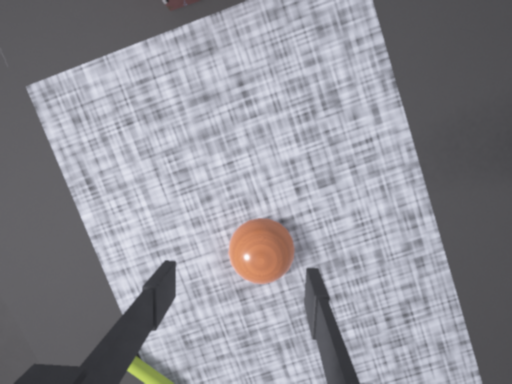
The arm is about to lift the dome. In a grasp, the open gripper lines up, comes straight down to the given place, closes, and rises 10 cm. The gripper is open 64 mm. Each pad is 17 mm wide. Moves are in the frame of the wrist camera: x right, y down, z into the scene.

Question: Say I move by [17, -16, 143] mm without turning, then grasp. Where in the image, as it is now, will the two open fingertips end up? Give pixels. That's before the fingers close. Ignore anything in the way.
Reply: [230, 221] and [301, 225]

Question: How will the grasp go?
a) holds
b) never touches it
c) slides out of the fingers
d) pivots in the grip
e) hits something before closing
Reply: b

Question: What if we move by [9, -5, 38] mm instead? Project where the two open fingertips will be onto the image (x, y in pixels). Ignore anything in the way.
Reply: [205, 254] and [311, 260]

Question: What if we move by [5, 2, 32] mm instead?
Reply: [197, 269] and [306, 275]

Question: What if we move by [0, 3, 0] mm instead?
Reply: [176, 284] and [304, 291]

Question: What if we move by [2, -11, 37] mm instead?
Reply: [193, 246] and [299, 252]

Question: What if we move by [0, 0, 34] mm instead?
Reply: [189, 265] and [296, 270]

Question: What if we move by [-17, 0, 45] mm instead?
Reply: [166, 261] and [268, 266]

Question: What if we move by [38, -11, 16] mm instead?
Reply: [251, 251] and [370, 257]

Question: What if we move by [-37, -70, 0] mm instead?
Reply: [102, 139] and [229, 144]
